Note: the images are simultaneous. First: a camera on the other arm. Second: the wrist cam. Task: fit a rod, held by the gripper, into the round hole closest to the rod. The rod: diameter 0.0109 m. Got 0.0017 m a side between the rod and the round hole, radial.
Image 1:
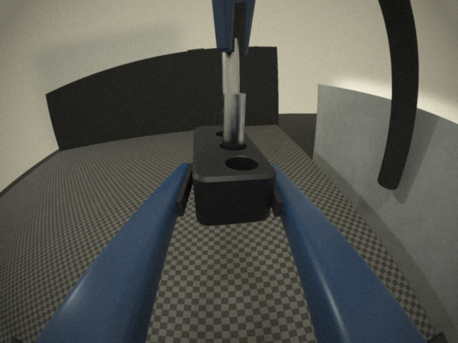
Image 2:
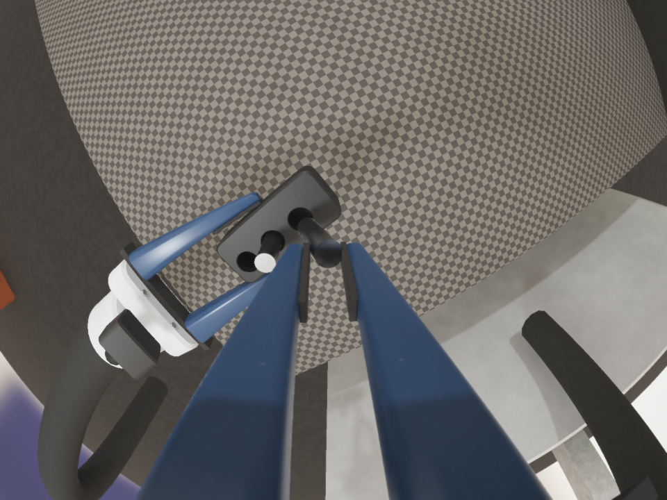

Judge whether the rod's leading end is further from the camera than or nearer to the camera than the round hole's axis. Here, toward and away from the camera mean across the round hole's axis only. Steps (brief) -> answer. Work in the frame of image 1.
Image 1: leading end at (231, 112), round hole at (227, 133)
Image 2: leading end at (307, 227), round hole at (300, 219)
Let g be the gap along the axis, d the offset away from image 1's camera, and s the offset to the right in image 1
s ≈ 2.2 mm
In image 1 it looks 13.3 mm out along the axis: 0.96 g + 0.28 d = 13.3
In image 2 it looks 4.5 mm across the axis (right is positive): 0.75 d + 0.66 s = 4.5
Solving: g = 12.7 mm, d = 4.1 mm
Answer: Further

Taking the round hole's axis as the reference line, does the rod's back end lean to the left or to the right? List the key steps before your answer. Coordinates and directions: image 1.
Leading end at (231, 112)
30 mm back along its center line: (230, 67)
If it were straight, that would be at (232, 65)
The difference has a component of 1.5 px to the left
At about 1.63 px/mm, that's 1.5 / 1.63 = 0.9 mm
Its back end leans asin(0.9 / 30) = 2° that way, so its leading end points to the right
Answer: Left

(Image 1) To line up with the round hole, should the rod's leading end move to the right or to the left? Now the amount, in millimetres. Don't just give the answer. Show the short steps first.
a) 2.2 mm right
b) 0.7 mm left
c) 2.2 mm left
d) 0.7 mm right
Leading end at (231, 112), round hole at (227, 133)
Gap along the axis ≈ 12.7 mm
Pushed straight in, it lands at (230, 132)
Its miss has a component of 3.5 px to the right
Scale that way ≈ 1.57 px/mm
Offset = 3.5 / 1.57 = 2.2 mm
Answer: c

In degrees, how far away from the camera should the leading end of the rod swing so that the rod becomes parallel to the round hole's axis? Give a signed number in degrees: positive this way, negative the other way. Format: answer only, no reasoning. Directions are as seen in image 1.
14
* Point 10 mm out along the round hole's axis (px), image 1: (227, 118)
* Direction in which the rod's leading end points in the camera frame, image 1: [0.01, 0.97, 0.24]
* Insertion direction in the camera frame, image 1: [-0.02, 0.89, 0.46]
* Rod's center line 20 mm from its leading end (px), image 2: (314, 235)
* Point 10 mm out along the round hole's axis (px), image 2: (299, 225)
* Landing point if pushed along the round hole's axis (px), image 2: (308, 219)

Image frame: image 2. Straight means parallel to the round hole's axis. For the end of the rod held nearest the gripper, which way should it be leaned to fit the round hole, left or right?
left
